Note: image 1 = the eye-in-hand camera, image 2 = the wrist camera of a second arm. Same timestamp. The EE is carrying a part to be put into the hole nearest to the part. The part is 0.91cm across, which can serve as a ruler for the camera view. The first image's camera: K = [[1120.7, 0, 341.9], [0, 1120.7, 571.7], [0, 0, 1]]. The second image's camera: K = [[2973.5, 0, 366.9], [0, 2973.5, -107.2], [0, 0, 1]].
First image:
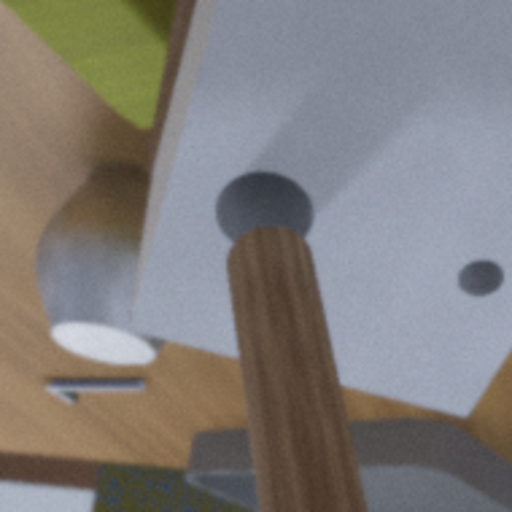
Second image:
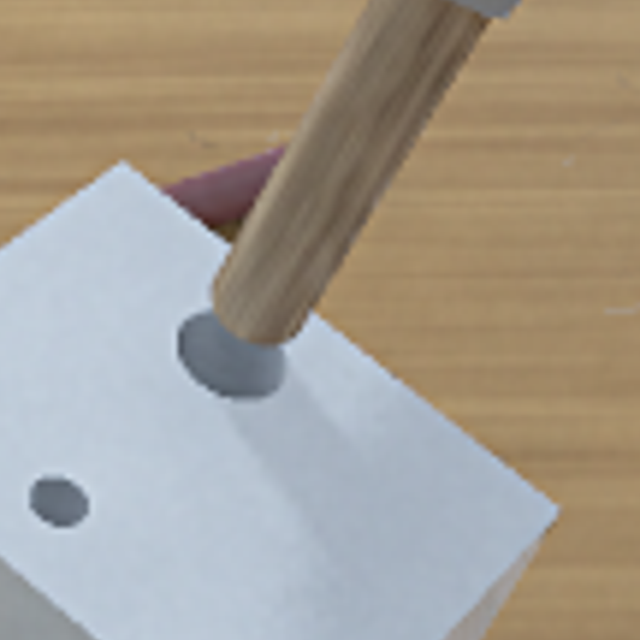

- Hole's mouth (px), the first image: (264,214)
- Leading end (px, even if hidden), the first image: (268,256)
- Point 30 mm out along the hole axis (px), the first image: (251,418)
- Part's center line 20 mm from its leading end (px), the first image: (291,387)
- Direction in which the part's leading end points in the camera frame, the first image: [-0.15, -0.79, 0.60]
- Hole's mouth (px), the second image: (232,354)
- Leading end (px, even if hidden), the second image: (254,308)
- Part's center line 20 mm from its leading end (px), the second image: (328,182)
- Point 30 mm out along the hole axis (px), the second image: (345,126)
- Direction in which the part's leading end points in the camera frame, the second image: [-0.34, 0.63, 0.70]
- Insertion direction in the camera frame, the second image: [-0.35, 0.74, 0.58]
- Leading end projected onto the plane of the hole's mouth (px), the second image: (229,359)
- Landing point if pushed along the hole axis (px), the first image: (270,214)

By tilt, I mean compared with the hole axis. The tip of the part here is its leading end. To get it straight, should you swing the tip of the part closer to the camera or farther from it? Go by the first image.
closer

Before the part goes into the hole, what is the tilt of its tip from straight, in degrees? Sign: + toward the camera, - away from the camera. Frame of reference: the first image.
-3°

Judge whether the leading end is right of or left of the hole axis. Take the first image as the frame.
Right

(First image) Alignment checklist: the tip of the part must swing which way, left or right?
right

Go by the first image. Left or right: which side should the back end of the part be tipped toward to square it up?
Left

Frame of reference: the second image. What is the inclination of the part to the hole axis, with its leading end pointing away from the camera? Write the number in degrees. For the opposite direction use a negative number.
+9
